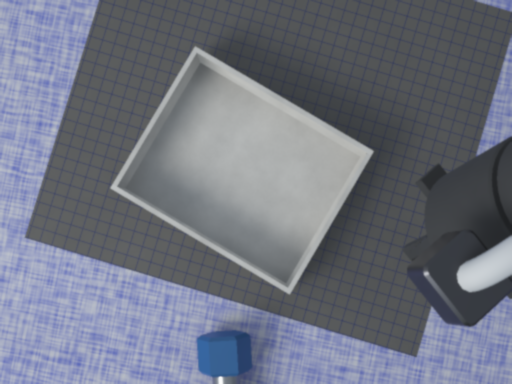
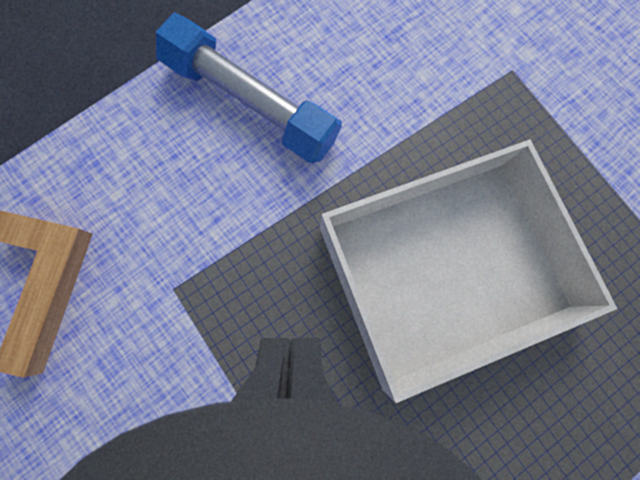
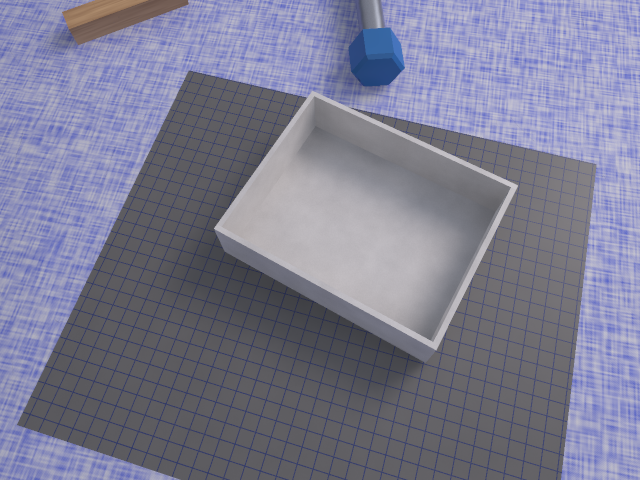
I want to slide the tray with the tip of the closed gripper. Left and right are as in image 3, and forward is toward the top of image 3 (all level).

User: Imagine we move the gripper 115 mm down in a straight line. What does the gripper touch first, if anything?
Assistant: Nothing
